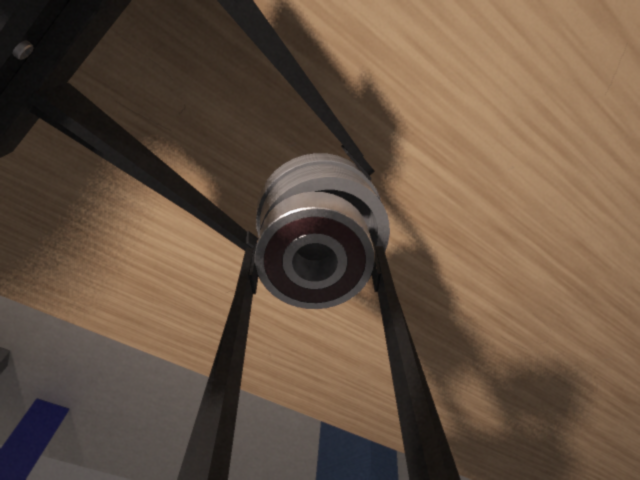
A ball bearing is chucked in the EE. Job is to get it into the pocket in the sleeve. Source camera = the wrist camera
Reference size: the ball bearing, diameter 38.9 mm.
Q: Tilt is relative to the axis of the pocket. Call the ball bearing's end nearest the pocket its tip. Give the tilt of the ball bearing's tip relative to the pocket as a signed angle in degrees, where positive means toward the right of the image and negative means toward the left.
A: +6°
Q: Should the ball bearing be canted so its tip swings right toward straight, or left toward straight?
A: Left
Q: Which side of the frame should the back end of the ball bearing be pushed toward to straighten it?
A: Right
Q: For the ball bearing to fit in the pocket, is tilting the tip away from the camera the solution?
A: No
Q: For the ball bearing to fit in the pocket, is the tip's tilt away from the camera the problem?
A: Yes
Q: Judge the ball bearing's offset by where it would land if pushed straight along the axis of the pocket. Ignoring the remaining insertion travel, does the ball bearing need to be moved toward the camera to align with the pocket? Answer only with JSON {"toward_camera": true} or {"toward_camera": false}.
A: {"toward_camera": false}
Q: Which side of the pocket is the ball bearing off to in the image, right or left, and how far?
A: Left, 4 mm
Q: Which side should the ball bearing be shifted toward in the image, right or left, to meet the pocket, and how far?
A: Right, 4 mm
